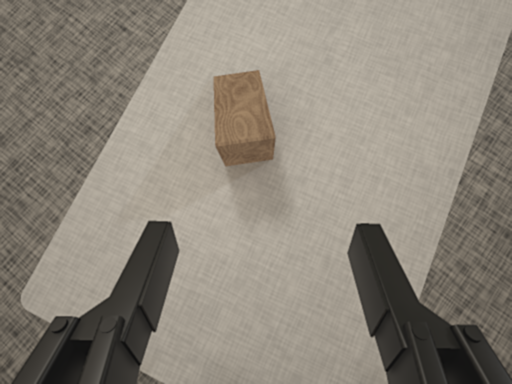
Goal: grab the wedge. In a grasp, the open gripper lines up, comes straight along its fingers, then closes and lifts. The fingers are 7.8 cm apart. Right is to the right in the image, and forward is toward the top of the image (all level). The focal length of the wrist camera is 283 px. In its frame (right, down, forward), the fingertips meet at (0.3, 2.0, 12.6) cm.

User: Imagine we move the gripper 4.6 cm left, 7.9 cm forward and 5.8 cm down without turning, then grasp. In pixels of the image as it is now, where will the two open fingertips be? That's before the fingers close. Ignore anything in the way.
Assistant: (141, 125) and (252, 125)

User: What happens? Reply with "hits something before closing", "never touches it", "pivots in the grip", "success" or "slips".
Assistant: hits something before closing

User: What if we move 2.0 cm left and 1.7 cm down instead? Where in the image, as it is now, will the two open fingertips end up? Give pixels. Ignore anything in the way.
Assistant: (147, 236) and (301, 238)

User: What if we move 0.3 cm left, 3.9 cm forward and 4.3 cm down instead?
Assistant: (194, 174) and (320, 175)

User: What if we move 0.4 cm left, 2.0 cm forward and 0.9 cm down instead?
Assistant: (175, 195) and (334, 196)

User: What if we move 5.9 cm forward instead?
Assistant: (182, 112) and (343, 112)

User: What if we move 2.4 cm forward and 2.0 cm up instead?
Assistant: (163, 172) and (363, 174)

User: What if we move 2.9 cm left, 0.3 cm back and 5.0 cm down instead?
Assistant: (153, 242) and (278, 244)

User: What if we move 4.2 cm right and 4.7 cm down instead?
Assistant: (267, 238) and (397, 239)
